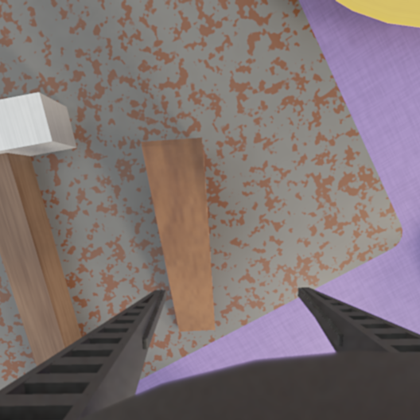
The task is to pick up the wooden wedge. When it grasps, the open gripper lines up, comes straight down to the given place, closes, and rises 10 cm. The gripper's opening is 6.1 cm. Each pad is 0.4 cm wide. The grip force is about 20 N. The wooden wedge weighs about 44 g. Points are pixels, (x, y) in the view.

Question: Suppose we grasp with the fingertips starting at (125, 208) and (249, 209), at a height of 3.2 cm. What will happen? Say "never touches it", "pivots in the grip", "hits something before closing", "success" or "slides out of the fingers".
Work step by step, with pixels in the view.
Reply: Way in: clear.
The fingers overlap it by 0.8 cm from their tips.
Width at the pads: 2.3 cm
Once gripped, the pads press on it head-on.
Weight: about 44 g
Center of mass: (186, 225), 1.1 cm horizontally from the middle of where it's gripped
The pads can hold that.
Answer: success
